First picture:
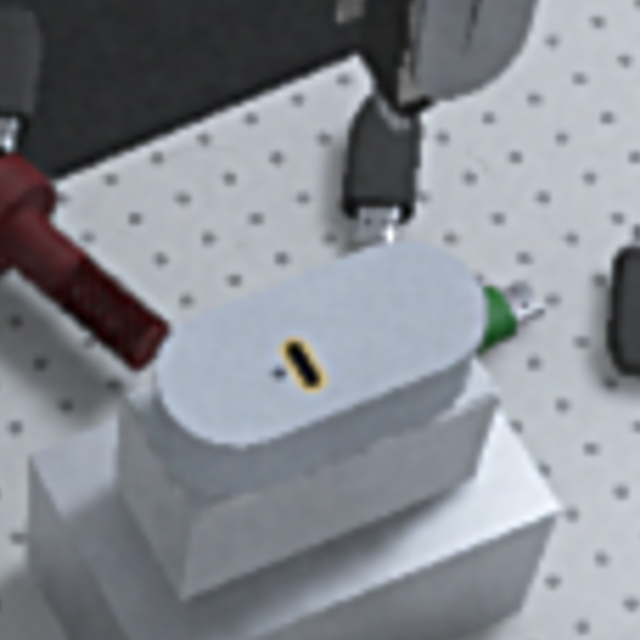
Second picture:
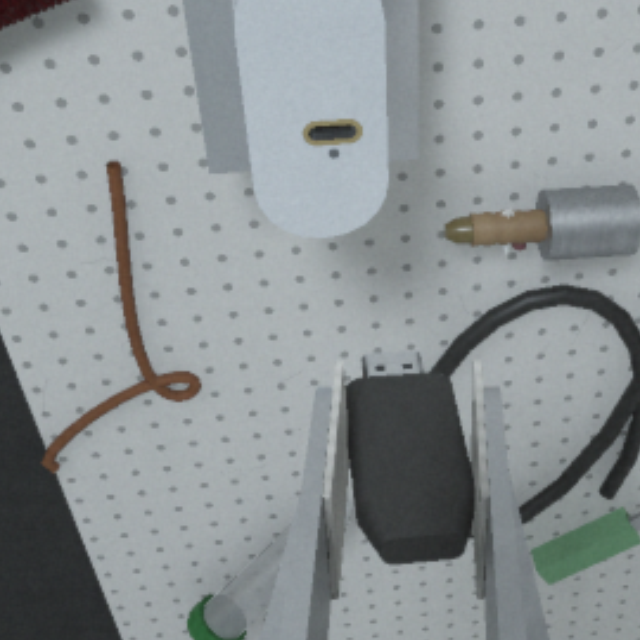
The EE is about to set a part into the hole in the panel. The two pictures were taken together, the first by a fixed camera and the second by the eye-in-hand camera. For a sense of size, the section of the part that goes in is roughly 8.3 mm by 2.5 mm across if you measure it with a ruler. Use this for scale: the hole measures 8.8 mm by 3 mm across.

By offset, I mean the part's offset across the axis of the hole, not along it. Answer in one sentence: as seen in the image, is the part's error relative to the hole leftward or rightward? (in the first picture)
Its error is rightward.
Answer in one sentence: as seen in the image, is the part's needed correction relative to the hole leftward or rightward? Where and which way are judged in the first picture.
Its needed correction is leftward.
